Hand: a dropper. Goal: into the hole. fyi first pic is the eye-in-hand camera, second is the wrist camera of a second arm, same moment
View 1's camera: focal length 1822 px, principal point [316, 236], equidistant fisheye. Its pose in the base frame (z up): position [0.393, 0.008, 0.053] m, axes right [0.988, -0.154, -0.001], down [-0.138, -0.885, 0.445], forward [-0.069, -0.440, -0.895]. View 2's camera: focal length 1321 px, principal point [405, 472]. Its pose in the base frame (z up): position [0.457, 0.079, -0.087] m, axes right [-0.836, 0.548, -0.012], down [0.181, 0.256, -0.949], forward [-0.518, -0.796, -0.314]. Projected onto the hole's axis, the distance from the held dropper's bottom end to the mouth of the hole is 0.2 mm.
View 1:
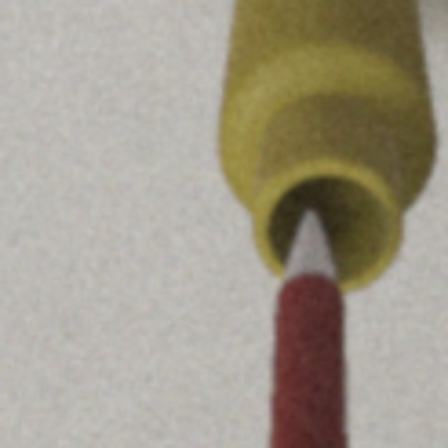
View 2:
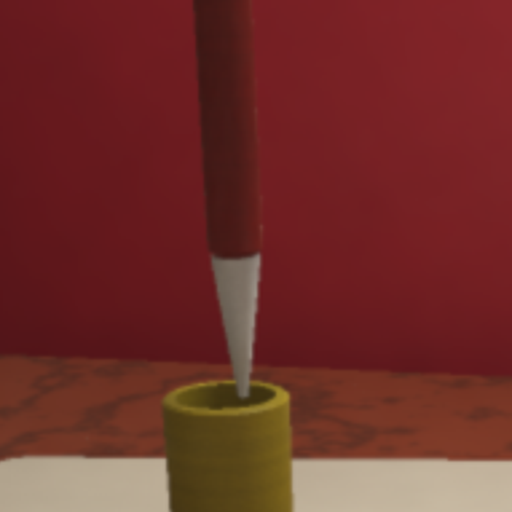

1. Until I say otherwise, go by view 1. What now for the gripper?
It's lined up and straight, so slide it straight in.
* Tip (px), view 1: [310, 216]
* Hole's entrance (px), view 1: [328, 230]
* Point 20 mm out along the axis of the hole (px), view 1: [329, 314]
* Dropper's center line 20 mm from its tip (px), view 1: [310, 301]
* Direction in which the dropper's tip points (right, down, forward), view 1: [0.00, -0.45, 0.89]
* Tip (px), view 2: [243, 396]
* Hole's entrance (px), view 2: [225, 395]
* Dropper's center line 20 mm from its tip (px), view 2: [235, 251]
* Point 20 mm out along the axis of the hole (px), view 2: [217, 252]
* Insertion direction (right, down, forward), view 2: [0.01, 0.95, 0.31]
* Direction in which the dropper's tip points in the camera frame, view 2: [0.01, 0.95, 0.31]
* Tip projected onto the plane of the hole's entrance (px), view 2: [243, 397]
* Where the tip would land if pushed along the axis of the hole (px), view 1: [310, 216]
